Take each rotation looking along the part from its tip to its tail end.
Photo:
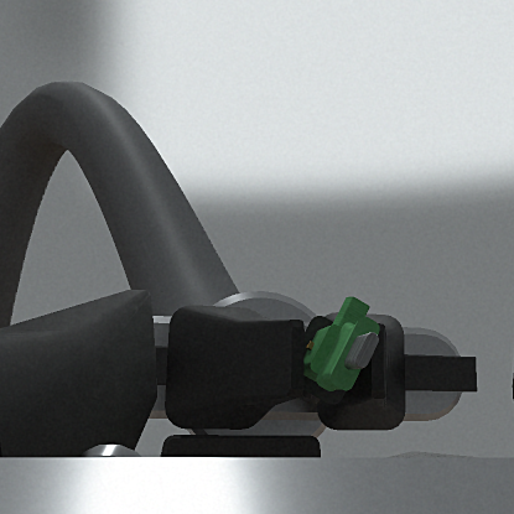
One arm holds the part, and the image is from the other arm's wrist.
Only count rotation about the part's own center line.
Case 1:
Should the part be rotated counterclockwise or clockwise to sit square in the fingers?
Counterclockwise
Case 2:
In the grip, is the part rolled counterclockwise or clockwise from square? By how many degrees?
27.3° clockwise
